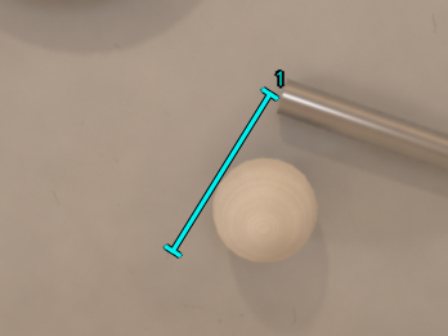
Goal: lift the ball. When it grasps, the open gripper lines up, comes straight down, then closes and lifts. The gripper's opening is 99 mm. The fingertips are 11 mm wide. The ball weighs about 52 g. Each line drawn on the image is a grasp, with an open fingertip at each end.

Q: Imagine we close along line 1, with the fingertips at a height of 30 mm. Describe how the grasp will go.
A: A finger catches its edge, and pushes it aside.
